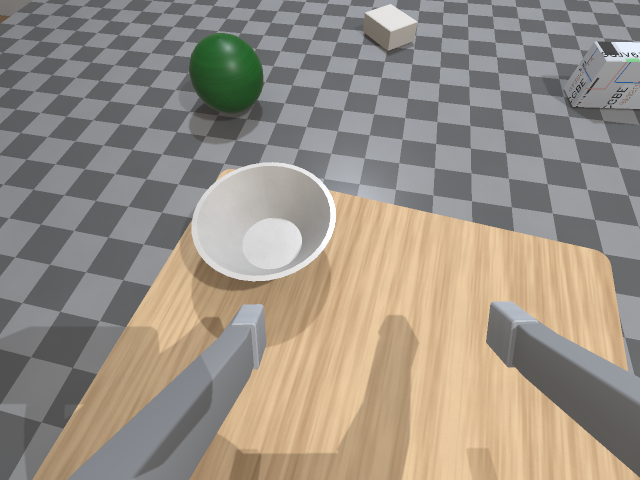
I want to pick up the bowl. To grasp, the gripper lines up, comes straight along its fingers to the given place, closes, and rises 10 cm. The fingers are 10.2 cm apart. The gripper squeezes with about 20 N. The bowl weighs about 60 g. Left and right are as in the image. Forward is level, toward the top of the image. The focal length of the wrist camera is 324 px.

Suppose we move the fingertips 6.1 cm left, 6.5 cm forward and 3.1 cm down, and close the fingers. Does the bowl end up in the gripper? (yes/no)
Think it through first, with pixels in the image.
Open fingertips: (188, 241) and (345, 238)
Their height above the table: 3.2 cm
Way in: clear.
The fingers overlap it by 2.0 cm from their tips.
Width at the pads: 9.0 cm
Once gripped, the pads press on it about 15° from head-on.
Weight: about 60 g
Center of mass: (269, 232)
The pads can hold that.
Answer: yes

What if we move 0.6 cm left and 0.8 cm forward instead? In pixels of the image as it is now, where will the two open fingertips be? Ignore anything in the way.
(254, 309) and (470, 306)

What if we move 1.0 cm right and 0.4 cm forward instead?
(286, 316) and (506, 314)
